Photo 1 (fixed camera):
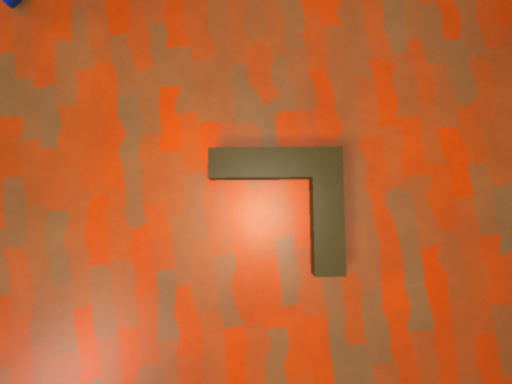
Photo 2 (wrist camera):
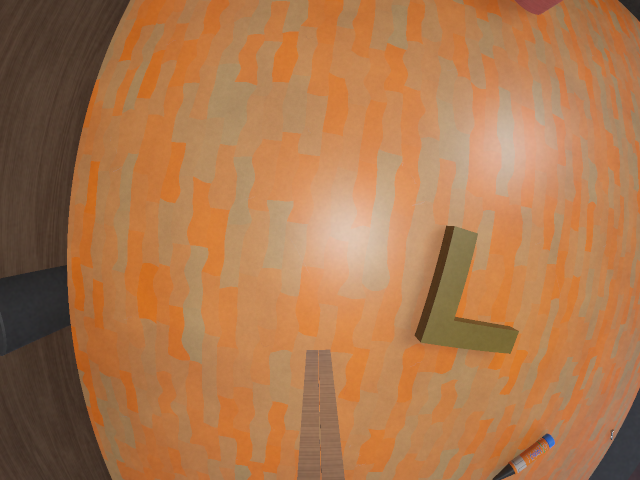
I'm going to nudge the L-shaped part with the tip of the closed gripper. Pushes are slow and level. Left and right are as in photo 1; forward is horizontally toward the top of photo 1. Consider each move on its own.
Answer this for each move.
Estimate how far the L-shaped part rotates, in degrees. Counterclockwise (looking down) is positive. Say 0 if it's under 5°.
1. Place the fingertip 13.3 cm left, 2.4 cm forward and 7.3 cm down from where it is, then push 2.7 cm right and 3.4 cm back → 12
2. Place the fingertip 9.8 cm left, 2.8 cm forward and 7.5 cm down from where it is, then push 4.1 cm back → 0
